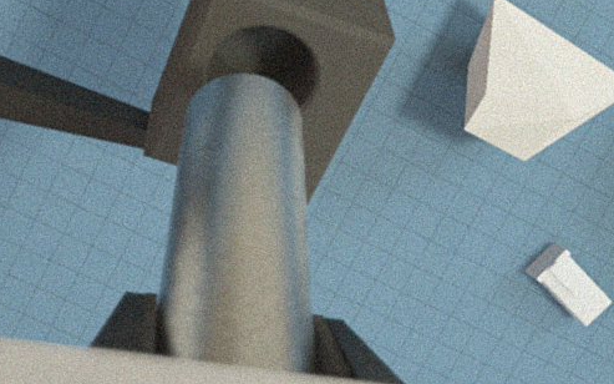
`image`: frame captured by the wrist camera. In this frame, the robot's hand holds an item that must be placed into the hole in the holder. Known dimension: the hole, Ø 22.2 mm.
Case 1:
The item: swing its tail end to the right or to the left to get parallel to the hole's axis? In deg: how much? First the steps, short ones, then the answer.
Tip at (243, 125)
50 mm back along its center line: (234, 315)
If it were straight, that would be at (242, 317)
The difference has a component of 8.1 px to the left
At about 7.11 px/mm, that's 8.1 / 7.11 = 1.1 mm
Its tail end leans asin(1.1 / 50) = 1° that way, so its tip points to the right
Answer: 1° right
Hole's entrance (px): (261, 77)
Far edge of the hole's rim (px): (261, 123)
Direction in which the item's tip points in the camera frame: [0.05, -0.57, 0.82]
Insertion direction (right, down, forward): [0.03, -0.57, 0.82]
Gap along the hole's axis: 18.0 mm
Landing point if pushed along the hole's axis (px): (243, 77)
